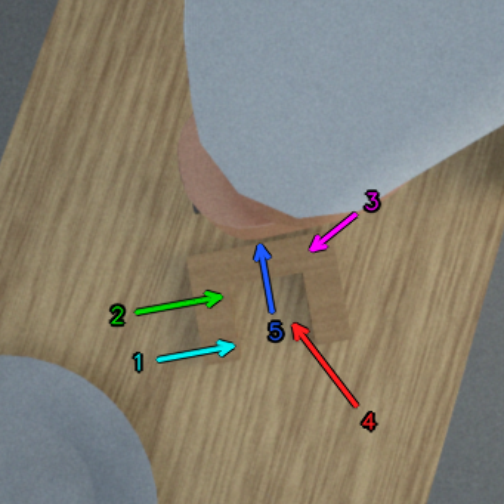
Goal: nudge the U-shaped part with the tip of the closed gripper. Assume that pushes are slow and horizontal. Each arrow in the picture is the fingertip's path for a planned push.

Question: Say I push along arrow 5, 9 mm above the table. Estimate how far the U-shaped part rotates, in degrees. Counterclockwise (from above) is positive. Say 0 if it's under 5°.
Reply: 0
